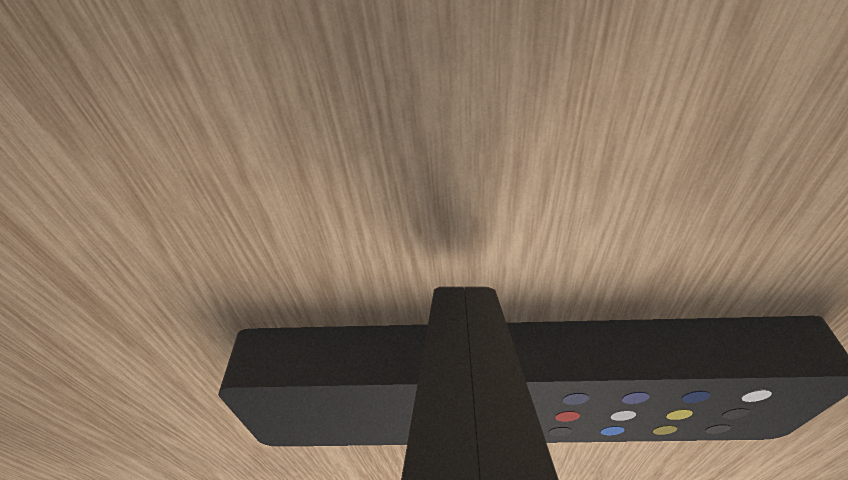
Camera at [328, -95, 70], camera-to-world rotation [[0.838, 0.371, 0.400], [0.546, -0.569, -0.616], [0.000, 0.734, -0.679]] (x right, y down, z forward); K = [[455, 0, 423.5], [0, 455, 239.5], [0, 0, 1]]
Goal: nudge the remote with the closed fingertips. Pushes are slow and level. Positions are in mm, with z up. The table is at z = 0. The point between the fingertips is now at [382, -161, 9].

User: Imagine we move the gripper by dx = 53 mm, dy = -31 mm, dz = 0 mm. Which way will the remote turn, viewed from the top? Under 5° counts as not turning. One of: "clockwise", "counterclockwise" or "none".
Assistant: none
